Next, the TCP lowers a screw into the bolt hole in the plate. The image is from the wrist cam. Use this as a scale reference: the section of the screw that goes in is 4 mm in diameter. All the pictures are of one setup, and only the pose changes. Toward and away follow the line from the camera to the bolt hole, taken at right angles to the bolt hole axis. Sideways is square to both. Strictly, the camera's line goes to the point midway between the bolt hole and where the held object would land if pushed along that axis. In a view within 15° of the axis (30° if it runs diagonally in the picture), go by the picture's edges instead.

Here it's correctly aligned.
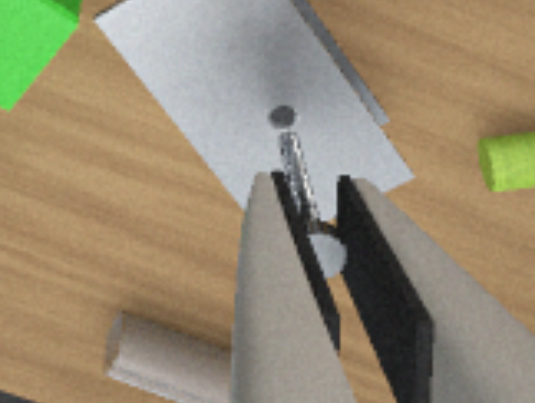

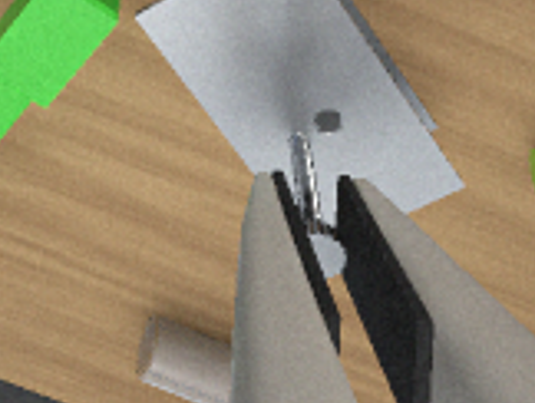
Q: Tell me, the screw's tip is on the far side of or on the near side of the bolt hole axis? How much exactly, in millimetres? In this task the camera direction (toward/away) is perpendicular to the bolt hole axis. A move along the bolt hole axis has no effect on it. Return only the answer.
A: Far side, 0.9 mm
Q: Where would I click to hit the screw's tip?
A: (299, 139)
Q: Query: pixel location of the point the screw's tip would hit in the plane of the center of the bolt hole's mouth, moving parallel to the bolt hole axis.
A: (297, 132)

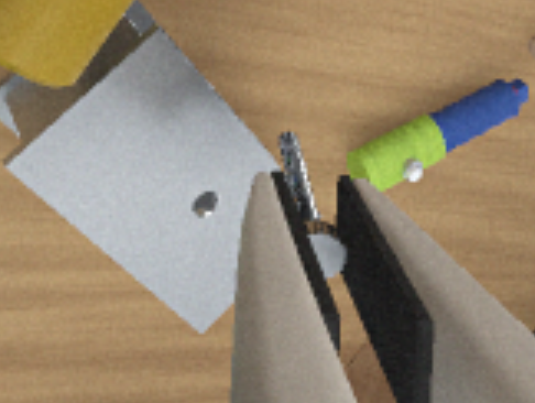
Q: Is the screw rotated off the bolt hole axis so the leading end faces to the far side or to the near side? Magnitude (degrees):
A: Far side, 14°
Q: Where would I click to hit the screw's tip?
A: (288, 139)
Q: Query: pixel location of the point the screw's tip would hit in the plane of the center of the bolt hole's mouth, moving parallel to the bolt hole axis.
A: (285, 136)

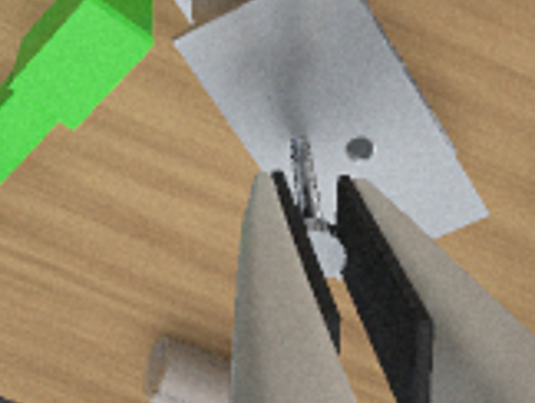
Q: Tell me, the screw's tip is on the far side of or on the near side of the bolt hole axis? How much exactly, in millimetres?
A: Near side, 5.1 mm
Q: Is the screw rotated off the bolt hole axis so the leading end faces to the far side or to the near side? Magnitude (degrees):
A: Far side, 4°
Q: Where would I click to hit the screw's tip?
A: (299, 143)
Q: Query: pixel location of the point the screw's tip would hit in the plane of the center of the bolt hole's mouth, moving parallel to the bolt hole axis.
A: (299, 142)

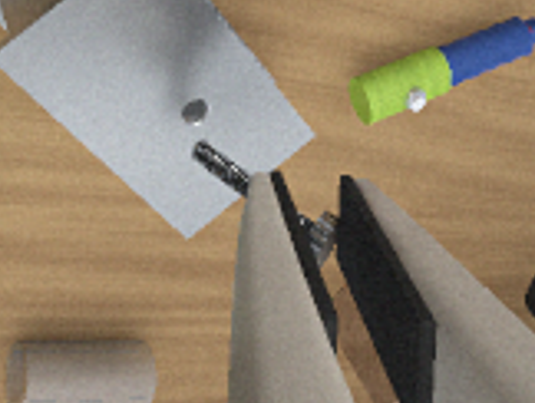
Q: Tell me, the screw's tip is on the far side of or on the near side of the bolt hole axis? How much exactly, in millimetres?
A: Far side, 2.0 mm
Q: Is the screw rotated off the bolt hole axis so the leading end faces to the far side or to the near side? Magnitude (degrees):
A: Near side, 19°
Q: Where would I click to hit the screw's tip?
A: (196, 148)
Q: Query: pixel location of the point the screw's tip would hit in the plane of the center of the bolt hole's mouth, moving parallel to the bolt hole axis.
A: (185, 127)

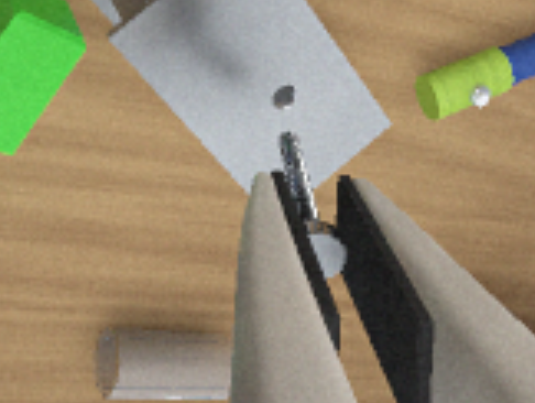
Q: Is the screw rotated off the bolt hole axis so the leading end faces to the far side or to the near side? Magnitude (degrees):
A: Far side, 12°
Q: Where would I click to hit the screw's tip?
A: (288, 139)
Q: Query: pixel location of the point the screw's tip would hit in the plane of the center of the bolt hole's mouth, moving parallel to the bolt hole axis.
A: (264, 107)

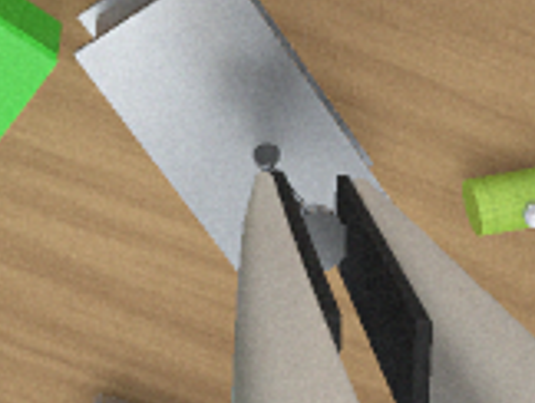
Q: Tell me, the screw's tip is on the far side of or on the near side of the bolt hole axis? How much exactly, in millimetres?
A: Far side, 1.9 mm
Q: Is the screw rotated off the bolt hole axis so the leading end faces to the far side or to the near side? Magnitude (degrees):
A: Far side, 12°
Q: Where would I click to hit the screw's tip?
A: (269, 174)
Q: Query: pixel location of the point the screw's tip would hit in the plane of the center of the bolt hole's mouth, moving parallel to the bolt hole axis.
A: (266, 165)

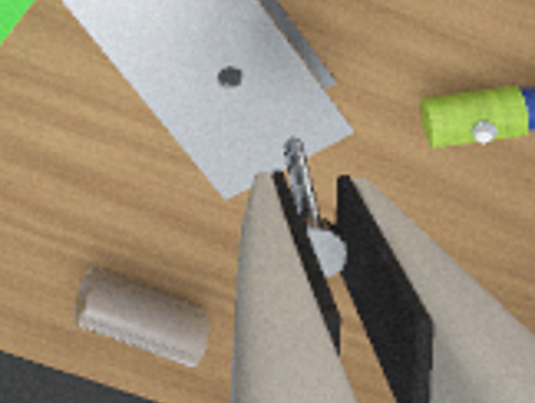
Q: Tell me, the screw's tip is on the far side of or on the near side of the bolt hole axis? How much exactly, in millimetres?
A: Far side, 3.8 mm
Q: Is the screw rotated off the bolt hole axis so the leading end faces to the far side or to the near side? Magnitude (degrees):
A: Far side, 5°
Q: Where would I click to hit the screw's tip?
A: (293, 146)
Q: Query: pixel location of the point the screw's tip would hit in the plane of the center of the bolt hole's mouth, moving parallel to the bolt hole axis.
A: (278, 85)
